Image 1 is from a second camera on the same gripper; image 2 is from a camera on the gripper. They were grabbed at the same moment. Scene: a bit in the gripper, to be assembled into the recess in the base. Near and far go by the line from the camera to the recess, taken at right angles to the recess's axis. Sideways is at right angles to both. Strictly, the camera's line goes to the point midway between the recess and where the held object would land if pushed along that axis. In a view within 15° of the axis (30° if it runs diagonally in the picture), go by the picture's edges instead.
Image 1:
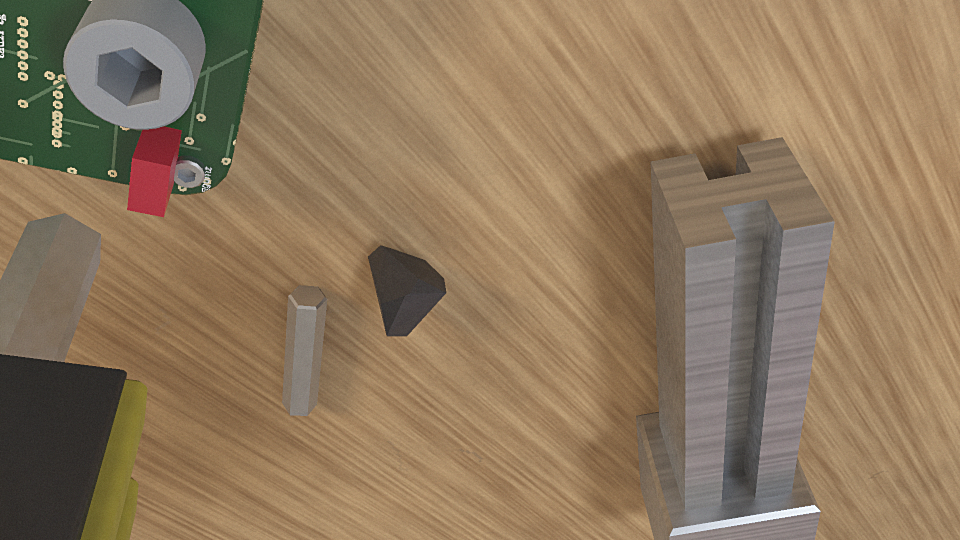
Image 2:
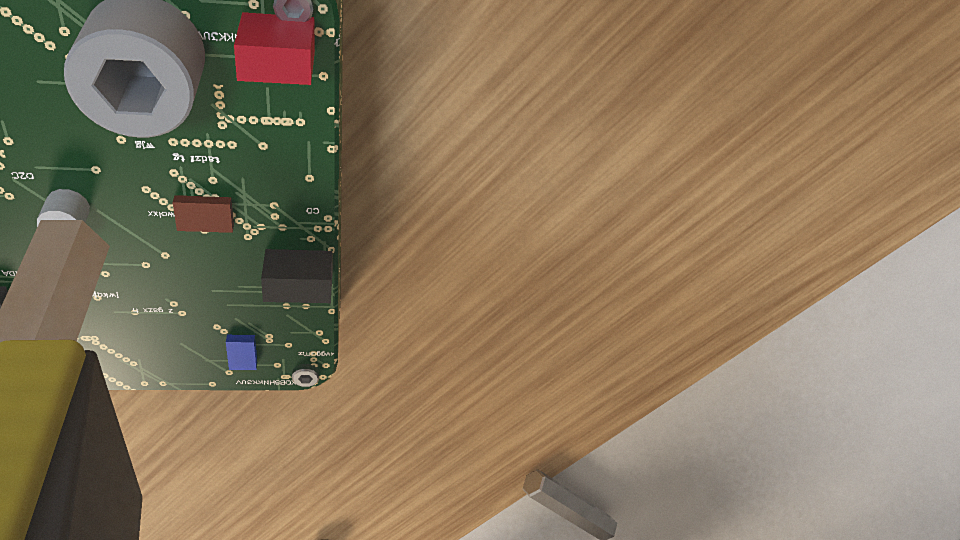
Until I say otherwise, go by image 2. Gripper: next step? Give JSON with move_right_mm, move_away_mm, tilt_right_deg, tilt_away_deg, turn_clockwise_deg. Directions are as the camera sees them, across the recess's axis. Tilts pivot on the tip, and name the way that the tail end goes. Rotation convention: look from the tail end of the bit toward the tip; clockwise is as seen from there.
{"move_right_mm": -0.4, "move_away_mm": 0.4, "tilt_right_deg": 0, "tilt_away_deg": 0, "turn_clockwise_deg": 2}
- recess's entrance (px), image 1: x=129, y=79
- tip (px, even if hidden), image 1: x=66, y=239
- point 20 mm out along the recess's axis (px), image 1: x=85, y=182
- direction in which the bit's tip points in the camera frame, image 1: [-0.09, -0.67, 0.73]
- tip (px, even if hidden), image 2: x=70, y=242
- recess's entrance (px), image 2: x=129, y=87
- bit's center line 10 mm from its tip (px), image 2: x=39, y=320
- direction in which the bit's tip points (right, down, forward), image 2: [-0.09, -0.68, 0.73]
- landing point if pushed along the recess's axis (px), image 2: x=133, y=86
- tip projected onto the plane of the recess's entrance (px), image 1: x=130, y=83
